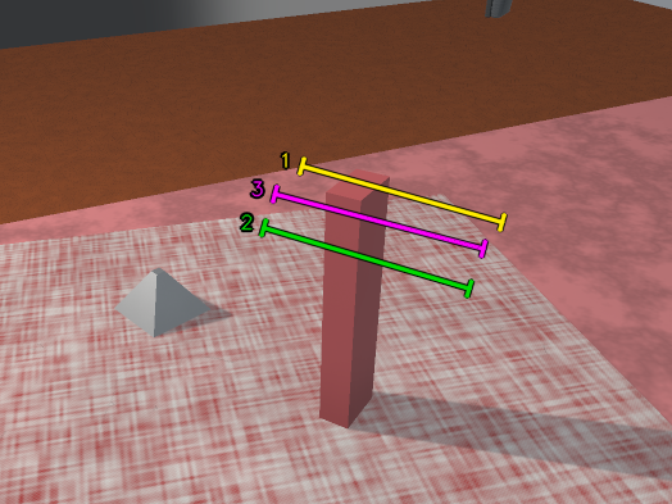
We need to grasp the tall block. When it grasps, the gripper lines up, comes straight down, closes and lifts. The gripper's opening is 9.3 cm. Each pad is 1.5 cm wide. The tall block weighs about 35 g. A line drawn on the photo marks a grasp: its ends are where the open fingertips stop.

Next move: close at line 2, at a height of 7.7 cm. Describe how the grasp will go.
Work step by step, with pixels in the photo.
Open fingertips: (263, 227) and (469, 288)
Way in: clear.
The fingers overlap it by 3.4 cm from their tips.
Width at the pads: 1.3 cm
Once gripped, the pads press on it head-on.
Weight: about 35 g
Center of mass: (351, 306), 0.7 cm horizontally from the middle of where it's gripped
The pads can hold that.
Answer: It's held firmly, and lifts cleanly.
